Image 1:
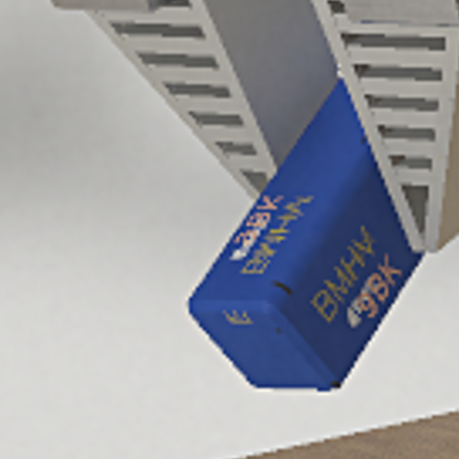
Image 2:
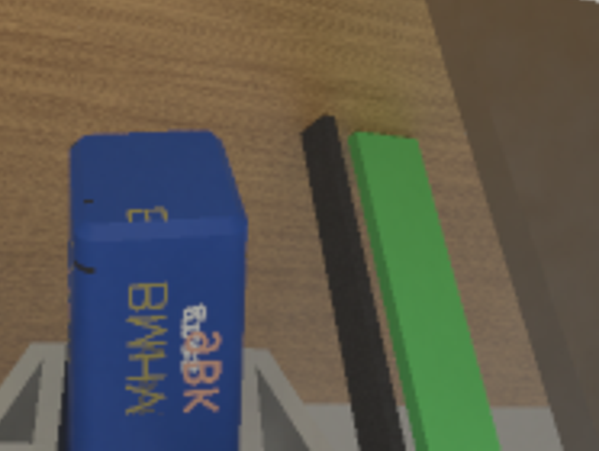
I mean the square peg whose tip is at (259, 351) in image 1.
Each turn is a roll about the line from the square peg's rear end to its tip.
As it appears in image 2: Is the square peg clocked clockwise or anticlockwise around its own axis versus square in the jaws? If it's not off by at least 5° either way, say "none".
anticlockwise
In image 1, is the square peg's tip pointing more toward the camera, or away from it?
toward
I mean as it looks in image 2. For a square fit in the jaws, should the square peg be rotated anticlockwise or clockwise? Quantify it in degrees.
7° clockwise
